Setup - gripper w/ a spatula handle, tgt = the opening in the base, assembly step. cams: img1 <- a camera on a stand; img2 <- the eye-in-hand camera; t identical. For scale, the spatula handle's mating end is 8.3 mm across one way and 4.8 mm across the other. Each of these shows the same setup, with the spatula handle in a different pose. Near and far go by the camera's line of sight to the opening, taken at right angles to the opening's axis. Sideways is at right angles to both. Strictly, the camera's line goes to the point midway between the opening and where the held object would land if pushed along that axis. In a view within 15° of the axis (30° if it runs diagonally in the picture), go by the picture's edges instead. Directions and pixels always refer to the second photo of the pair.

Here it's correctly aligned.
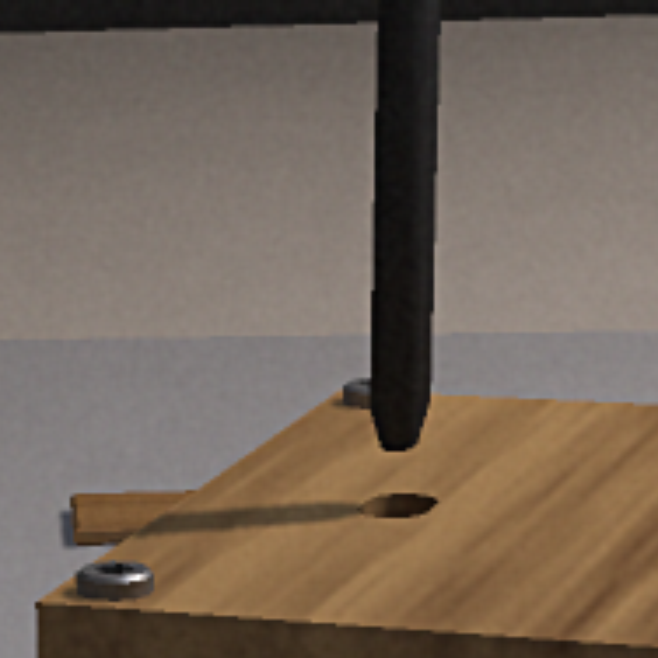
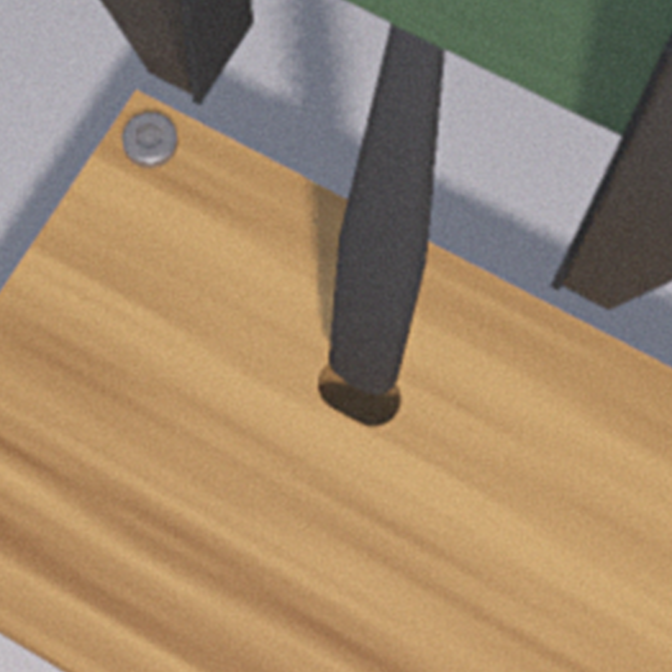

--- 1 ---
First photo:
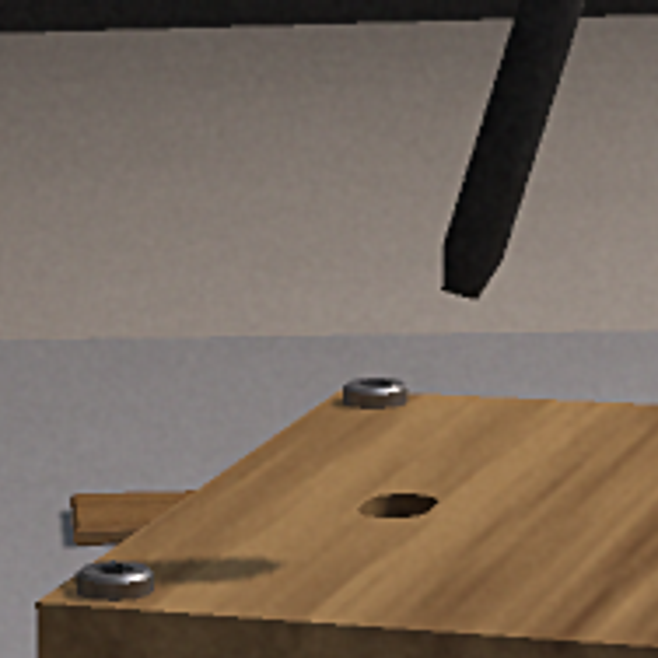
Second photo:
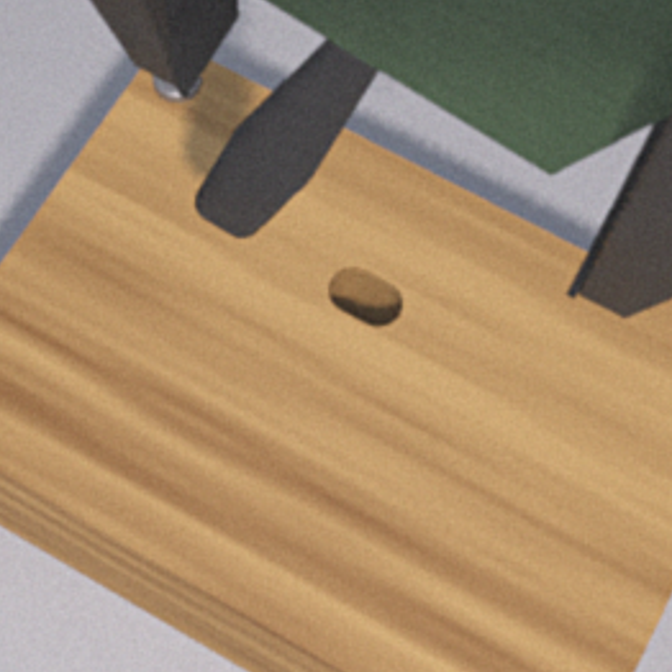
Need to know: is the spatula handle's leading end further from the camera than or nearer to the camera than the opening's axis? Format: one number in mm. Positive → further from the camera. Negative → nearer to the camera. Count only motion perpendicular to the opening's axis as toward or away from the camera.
-2.3
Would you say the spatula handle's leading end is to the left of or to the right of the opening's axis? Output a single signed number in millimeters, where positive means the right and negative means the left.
-18.4
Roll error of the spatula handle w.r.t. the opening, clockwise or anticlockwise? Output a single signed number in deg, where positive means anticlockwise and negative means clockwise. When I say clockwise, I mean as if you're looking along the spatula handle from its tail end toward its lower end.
2
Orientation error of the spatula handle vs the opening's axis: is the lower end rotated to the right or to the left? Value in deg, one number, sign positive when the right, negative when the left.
-9
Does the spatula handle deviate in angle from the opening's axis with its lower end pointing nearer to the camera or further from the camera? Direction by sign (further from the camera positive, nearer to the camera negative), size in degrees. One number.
18
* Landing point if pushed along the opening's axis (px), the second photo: [224, 297]

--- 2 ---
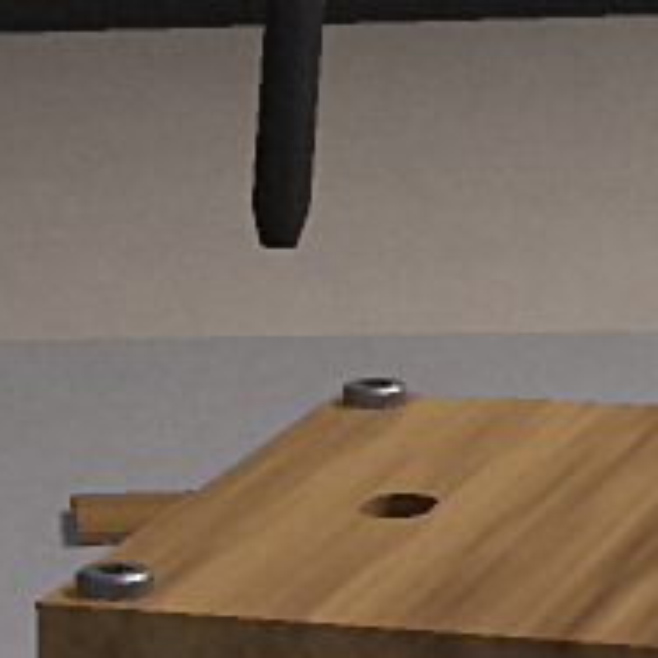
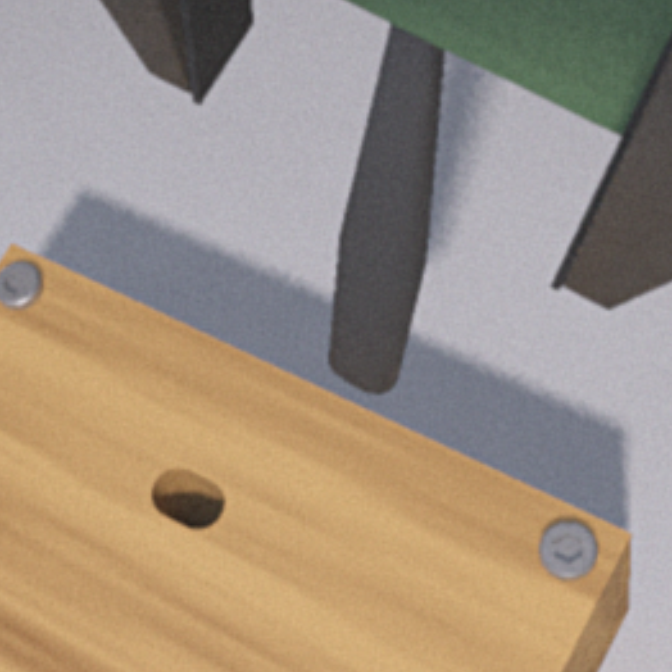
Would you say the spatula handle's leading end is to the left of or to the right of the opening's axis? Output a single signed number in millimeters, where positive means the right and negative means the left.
25.5
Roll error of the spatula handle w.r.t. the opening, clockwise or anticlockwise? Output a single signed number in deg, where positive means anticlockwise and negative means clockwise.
0
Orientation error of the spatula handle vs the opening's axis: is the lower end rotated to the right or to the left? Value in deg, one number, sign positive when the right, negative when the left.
-7
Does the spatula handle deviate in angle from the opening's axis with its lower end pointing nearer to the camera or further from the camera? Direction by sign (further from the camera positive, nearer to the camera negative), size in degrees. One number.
11
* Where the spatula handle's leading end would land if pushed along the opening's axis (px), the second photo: [386, 441]
